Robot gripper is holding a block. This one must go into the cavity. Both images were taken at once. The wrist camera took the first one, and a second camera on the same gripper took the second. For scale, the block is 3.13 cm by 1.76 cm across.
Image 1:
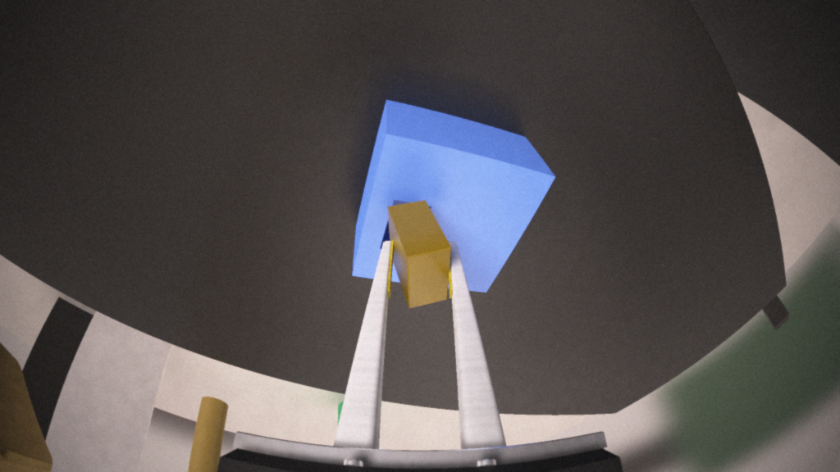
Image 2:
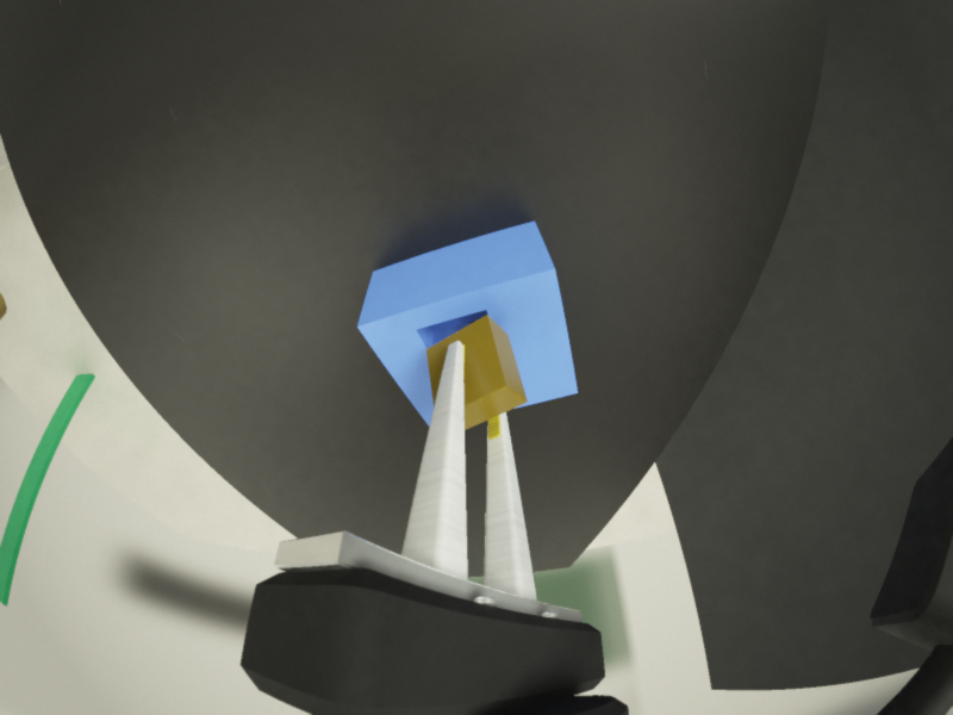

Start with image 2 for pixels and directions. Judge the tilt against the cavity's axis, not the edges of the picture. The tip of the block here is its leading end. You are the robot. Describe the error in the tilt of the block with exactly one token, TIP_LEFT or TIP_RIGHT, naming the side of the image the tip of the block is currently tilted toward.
TIP_LEFT
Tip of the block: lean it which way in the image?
Right
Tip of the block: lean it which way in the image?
Right
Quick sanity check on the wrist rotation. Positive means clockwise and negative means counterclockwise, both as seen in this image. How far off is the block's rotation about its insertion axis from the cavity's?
-16°
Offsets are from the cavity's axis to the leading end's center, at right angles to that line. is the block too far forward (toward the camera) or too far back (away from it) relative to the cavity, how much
too far forward, 1.3 mm
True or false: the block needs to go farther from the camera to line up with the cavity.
True
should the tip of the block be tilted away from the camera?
yes
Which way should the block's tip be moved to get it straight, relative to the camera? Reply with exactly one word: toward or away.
away
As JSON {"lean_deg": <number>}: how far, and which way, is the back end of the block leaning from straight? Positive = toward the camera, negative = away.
{"lean_deg": -9}
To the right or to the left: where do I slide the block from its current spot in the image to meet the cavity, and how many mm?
To the left, 4.1 mm
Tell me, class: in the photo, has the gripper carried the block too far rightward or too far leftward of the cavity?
It has carried it too far rightward.
